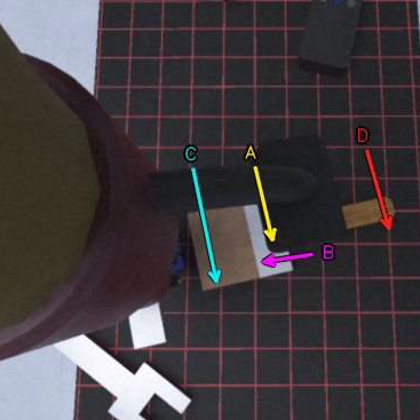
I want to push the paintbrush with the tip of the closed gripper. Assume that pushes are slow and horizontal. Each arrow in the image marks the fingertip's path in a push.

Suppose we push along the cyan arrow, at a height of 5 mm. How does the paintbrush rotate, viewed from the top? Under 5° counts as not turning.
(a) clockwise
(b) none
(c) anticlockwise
c
